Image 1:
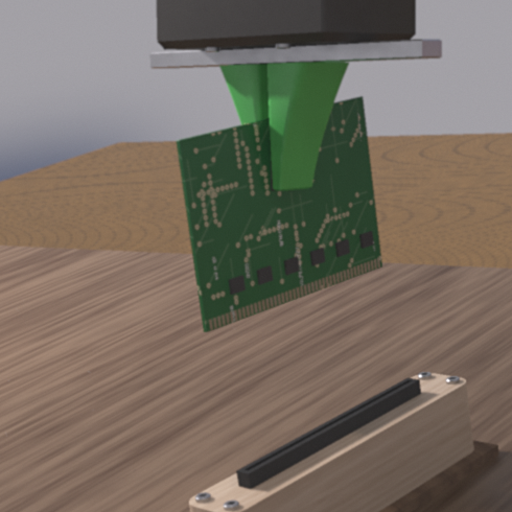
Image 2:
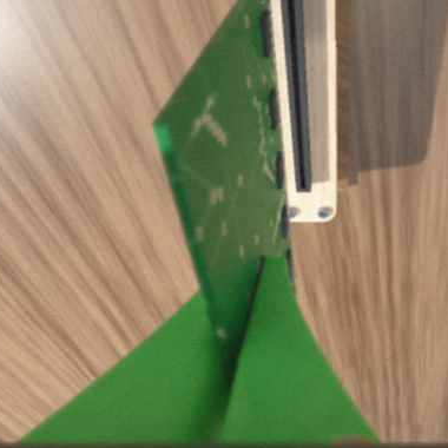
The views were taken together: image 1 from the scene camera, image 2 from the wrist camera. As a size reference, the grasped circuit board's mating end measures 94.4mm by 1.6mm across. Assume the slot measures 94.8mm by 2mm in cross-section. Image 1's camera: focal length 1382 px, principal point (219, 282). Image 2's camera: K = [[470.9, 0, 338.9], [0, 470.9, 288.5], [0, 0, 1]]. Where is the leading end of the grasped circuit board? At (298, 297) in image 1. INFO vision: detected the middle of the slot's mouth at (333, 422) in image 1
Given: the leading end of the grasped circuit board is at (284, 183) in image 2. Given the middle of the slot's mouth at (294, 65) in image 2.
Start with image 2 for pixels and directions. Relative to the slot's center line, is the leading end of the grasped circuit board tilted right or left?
right

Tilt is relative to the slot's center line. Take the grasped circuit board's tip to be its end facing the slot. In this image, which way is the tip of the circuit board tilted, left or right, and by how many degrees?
Right, 2 degrees

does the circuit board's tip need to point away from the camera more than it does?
no

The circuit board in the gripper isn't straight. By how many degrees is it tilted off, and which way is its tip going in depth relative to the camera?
2°, tip away from the camera

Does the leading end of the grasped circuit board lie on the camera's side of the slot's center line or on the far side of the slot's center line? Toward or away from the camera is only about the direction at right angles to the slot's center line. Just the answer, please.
far side

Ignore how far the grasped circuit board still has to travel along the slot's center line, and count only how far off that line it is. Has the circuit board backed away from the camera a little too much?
Yes

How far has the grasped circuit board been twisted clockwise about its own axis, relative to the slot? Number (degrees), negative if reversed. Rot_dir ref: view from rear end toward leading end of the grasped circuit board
0
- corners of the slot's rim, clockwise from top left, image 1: (248, 467), (405, 381), (409, 382), (252, 468)
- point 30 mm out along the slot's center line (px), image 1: (322, 347)
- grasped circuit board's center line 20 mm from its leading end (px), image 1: (291, 243)
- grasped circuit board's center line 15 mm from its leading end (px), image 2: (277, 218)
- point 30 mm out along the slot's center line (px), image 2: (287, 110)
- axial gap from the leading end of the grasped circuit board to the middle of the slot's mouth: 52.0 mm
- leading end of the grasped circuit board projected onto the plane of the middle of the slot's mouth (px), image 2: (297, 92)
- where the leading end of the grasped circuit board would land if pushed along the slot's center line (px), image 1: (318, 431)

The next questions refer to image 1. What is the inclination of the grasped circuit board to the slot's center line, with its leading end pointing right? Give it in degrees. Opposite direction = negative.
-1
